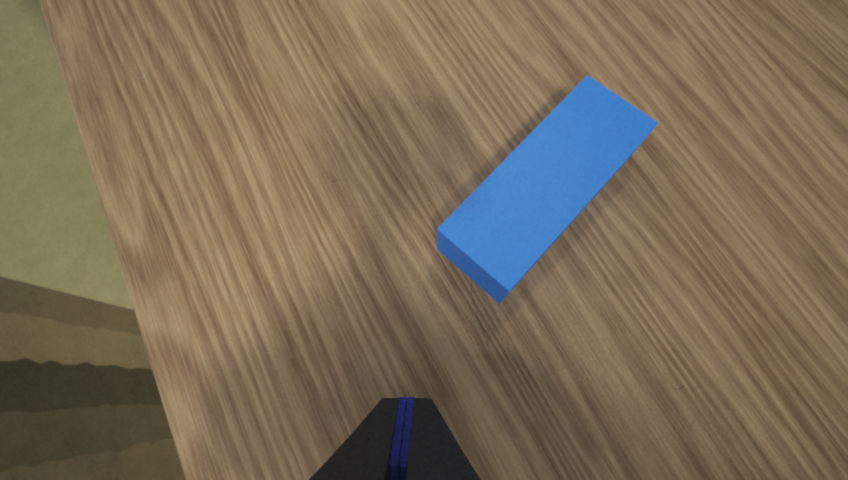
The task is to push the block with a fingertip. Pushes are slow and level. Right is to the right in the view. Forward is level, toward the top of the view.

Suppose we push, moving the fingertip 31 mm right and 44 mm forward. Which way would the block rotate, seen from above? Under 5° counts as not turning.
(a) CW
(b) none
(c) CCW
b

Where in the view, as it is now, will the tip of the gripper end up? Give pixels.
(499, 276)
